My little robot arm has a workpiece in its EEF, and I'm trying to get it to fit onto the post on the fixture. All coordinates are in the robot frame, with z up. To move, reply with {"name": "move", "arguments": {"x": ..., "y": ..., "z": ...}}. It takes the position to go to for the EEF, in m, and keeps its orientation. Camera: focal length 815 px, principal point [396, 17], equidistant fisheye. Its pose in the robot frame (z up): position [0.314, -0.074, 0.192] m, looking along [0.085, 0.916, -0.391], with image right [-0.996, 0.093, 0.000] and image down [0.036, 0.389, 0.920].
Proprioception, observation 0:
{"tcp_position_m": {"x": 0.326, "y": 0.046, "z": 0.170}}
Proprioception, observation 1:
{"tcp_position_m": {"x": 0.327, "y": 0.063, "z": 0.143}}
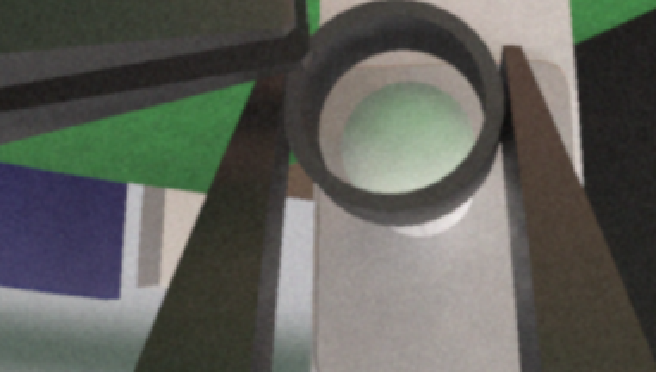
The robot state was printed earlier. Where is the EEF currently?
{"x": 0.327, "y": 0.063, "z": 0.143}

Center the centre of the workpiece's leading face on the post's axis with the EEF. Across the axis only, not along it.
{"name": "move", "arguments": {"x": 0.326, "y": 0.063, "z": 0.145}}
